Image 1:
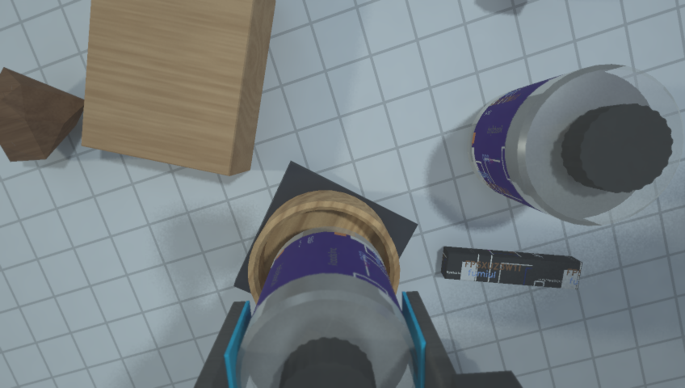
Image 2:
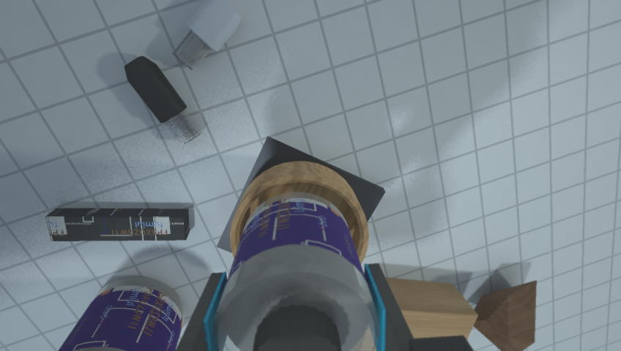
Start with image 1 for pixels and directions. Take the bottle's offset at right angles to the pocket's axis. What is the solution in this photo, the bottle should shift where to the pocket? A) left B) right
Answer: A
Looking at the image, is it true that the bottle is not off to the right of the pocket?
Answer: No
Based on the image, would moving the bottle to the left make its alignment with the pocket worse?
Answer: No
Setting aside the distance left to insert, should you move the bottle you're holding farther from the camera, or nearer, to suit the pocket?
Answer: Nearer
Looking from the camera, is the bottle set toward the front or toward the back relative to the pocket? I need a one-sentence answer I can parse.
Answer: It is set toward the back.
